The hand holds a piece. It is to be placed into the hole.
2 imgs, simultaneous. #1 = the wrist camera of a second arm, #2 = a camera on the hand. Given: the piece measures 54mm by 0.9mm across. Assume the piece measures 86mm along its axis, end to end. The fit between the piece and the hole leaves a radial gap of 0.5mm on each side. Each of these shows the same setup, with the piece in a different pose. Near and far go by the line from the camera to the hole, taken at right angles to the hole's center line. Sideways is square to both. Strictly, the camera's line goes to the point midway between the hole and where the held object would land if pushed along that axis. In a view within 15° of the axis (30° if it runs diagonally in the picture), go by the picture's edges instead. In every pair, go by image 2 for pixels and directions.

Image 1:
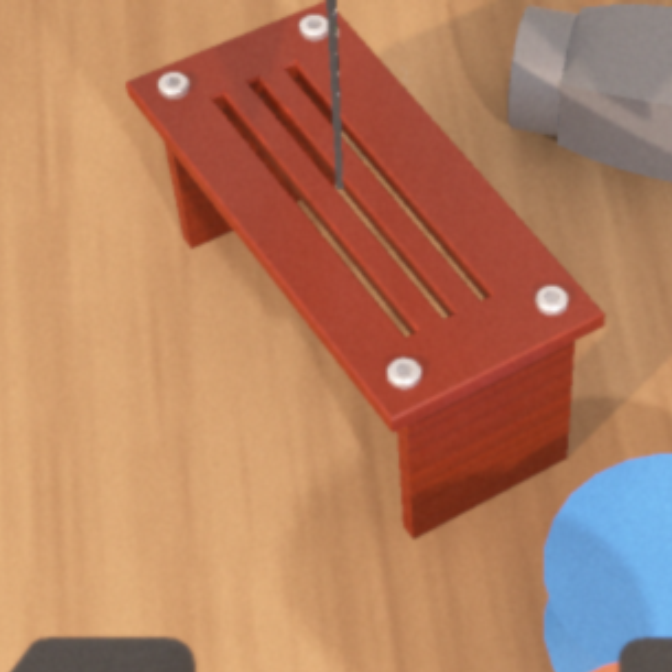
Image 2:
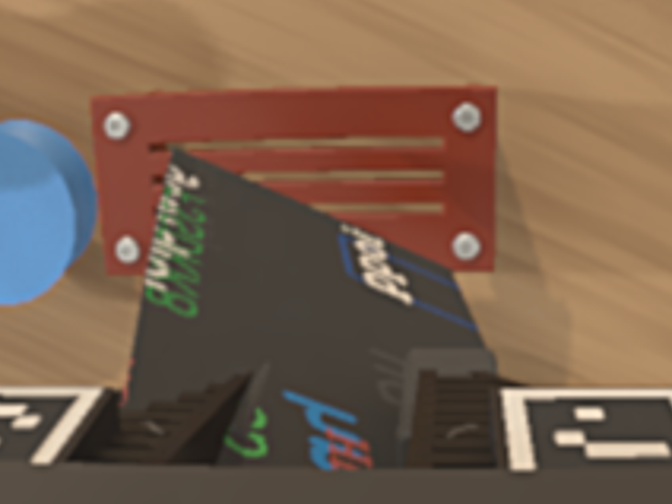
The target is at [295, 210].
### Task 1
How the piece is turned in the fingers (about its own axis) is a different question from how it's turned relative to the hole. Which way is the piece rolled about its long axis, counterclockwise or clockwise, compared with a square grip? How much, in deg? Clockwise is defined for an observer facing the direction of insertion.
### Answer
Clockwise, 29.9°

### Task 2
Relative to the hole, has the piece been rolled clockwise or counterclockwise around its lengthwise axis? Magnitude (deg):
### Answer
Clockwise, 29.2°

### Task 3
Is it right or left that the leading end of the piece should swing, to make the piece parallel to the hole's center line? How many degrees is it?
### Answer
Right, 13.0°

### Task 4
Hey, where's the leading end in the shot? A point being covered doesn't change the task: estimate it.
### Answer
[316, 210]

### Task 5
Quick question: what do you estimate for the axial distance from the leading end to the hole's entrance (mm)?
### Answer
14.6 mm

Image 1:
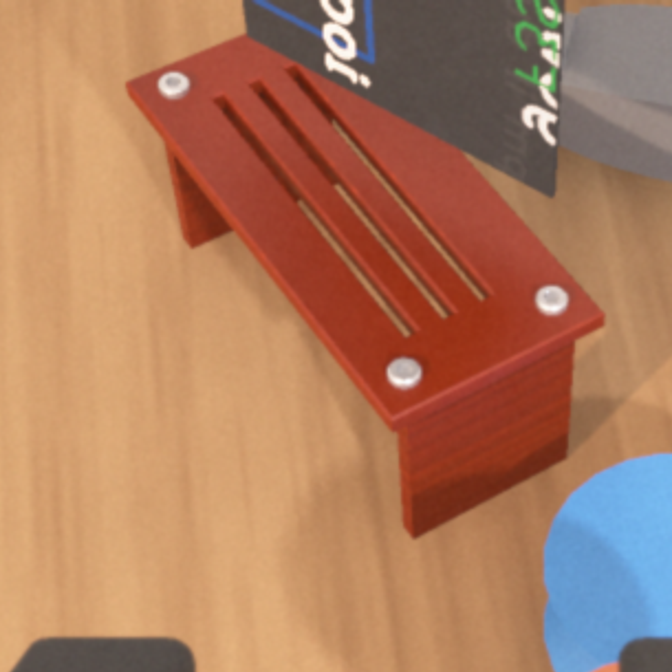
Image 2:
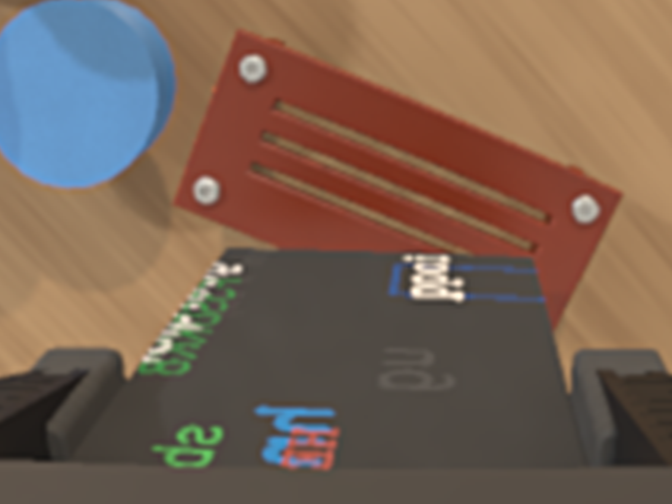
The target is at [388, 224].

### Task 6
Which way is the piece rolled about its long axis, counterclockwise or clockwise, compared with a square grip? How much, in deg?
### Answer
Clockwise, 2.0°

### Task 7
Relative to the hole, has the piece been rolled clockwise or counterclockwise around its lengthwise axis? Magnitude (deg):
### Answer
Counterclockwise, 21.6°

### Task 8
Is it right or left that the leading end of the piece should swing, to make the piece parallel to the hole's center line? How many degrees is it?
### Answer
Left, 0.3°

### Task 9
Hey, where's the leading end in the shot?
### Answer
[378, 253]

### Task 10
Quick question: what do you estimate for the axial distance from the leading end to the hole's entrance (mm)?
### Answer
10.4 mm

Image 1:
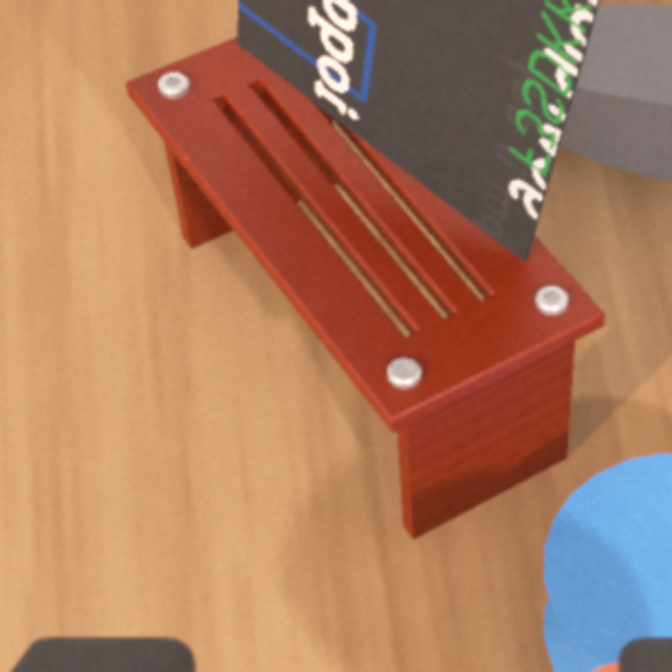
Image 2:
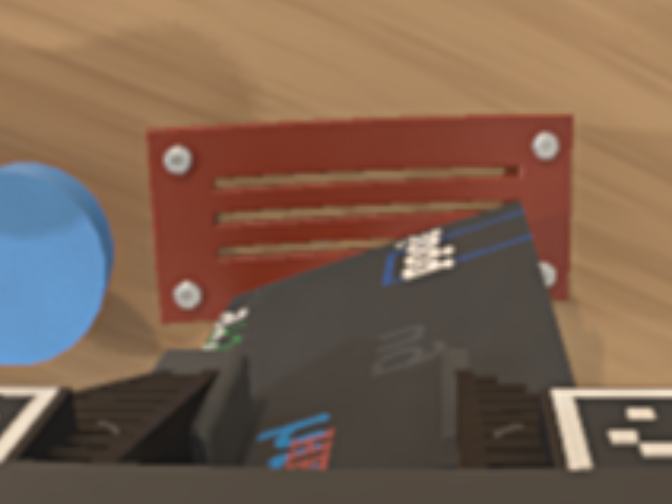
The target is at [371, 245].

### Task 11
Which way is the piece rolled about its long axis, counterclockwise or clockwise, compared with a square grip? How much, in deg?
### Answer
Counterclockwise, 19.0°

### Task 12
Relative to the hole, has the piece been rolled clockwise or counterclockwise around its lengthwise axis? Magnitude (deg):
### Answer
Counterclockwise, 19.0°

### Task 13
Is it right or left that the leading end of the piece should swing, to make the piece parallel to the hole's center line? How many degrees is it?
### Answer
Left, 10.1°

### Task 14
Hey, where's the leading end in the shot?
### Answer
[374, 250]

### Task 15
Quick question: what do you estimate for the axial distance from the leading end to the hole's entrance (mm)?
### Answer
5.1 mm

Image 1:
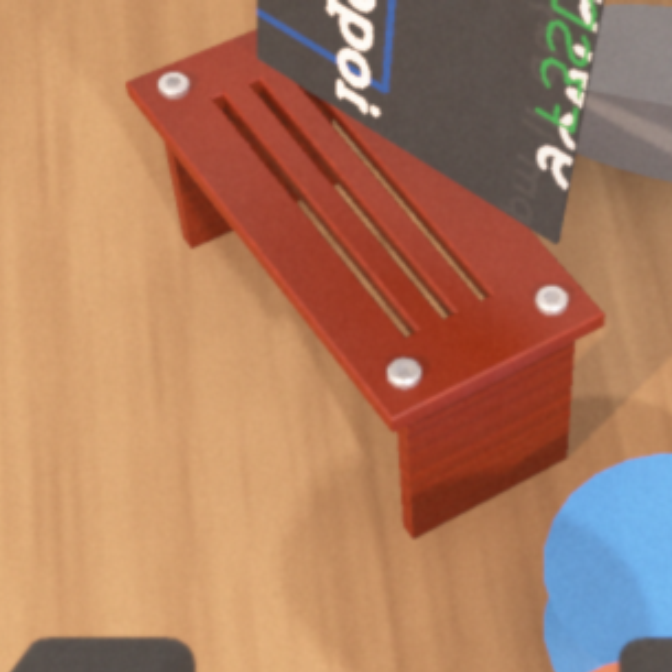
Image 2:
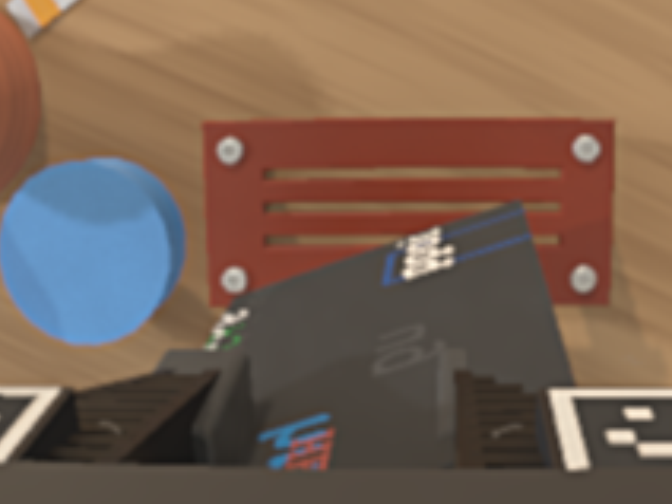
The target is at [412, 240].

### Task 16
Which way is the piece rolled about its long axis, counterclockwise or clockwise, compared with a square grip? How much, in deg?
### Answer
Counterclockwise, 19.3°

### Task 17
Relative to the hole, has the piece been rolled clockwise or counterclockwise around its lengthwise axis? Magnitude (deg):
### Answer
Counterclockwise, 19.3°

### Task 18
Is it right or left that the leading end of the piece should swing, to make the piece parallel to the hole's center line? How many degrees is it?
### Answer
Left, 0.2°

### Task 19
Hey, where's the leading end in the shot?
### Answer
[374, 250]

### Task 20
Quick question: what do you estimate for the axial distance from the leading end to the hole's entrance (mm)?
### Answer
10.5 mm

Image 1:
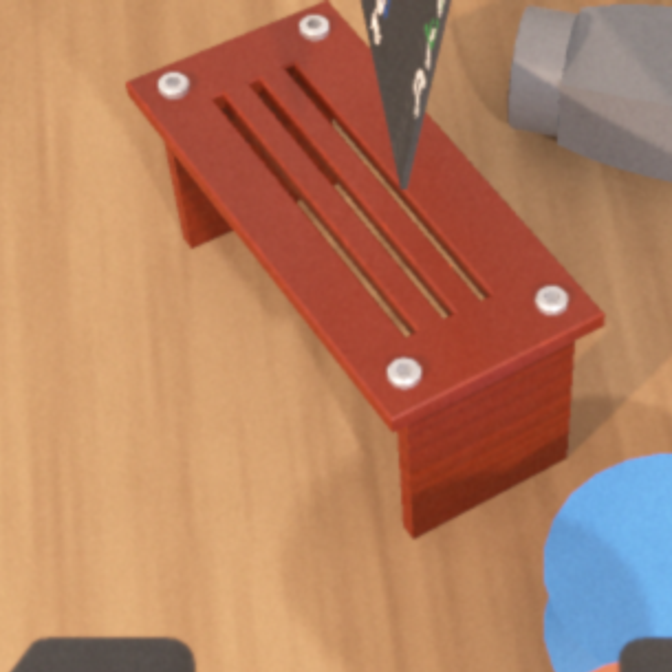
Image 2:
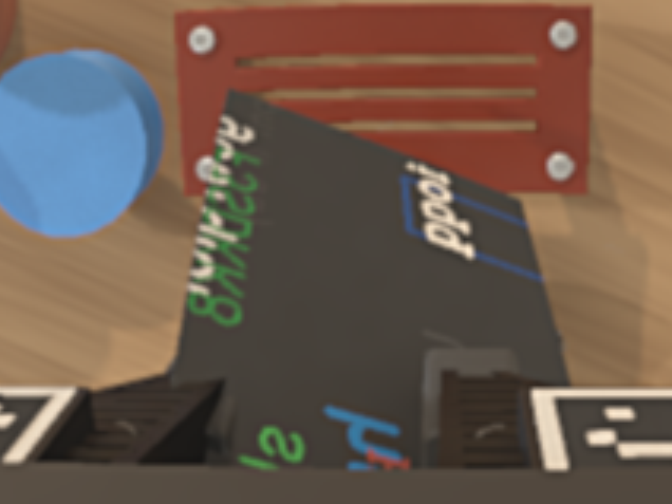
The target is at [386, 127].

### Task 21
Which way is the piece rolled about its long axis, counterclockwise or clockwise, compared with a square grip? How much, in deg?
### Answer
Clockwise, 27.1°

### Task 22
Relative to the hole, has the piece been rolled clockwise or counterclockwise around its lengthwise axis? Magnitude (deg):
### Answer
Clockwise, 26.3°

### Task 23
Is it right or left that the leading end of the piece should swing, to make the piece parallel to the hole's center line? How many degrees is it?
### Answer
Right, 5.1°

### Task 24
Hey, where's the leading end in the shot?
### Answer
[379, 145]

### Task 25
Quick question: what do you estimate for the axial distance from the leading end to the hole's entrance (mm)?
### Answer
17.5 mm
